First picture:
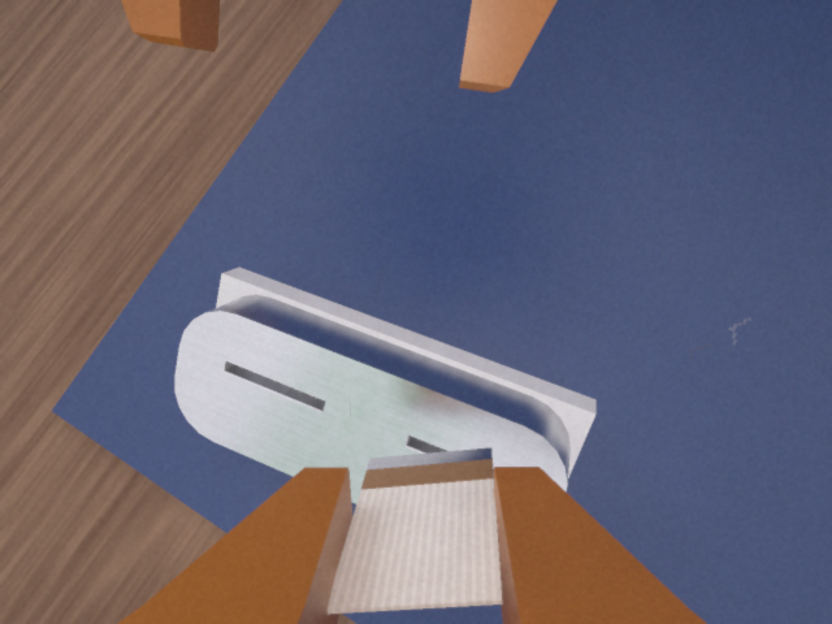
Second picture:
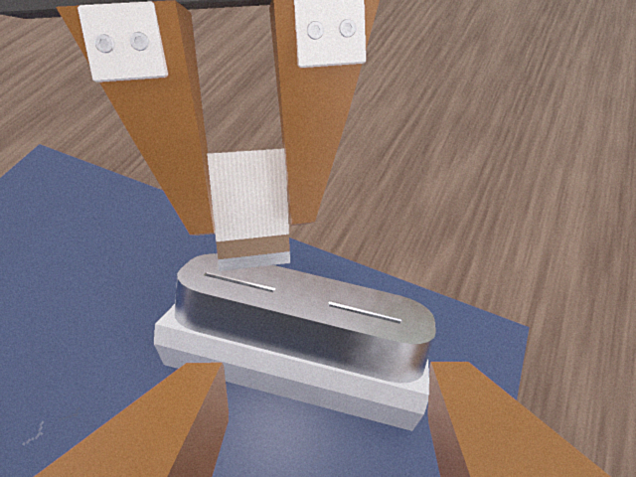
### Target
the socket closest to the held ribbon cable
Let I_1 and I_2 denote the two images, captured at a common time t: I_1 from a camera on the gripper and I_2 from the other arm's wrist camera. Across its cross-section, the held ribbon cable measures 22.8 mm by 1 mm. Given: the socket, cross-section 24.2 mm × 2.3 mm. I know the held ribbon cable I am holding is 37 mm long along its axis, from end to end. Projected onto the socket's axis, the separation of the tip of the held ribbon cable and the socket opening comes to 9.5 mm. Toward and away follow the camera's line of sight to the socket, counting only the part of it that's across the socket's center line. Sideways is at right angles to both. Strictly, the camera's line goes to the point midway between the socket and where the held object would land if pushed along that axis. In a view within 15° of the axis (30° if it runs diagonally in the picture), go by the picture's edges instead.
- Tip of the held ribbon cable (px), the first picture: (430, 455)
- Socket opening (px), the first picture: (462, 463)
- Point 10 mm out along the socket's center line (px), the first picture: (451, 490)
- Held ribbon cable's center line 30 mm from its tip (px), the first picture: (417, 567)
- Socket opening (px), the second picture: (239, 282)
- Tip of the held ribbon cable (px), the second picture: (255, 266)
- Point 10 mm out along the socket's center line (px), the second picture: (242, 255)
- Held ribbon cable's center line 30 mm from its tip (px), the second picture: (248, 175)
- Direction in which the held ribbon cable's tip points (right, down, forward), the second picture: [0.02, 0.94, 0.35]
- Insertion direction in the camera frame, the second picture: [-0.18, 0.92, 0.35]
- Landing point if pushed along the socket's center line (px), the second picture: (251, 292)
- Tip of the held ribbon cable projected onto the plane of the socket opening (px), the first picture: (442, 432)
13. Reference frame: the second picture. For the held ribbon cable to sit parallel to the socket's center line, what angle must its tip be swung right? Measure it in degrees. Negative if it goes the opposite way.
-11
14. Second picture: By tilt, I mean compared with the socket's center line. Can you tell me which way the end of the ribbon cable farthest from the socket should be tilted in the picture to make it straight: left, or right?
Right
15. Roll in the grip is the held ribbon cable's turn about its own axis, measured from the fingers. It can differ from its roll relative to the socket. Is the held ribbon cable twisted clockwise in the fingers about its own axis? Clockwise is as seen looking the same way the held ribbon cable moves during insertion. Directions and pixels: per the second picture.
No
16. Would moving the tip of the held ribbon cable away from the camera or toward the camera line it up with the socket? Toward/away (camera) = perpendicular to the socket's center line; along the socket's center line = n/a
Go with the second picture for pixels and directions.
Away
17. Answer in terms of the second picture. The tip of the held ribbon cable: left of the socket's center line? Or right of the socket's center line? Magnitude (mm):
Right, 4 mm
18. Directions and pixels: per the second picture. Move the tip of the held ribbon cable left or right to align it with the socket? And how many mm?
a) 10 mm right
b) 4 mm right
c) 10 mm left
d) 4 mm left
d
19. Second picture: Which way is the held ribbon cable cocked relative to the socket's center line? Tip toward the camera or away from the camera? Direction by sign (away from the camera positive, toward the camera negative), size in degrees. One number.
-1
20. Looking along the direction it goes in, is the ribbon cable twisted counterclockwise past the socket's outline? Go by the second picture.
Yes.
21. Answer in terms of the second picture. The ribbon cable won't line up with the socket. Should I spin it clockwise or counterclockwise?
Spin it 24° clockwise.
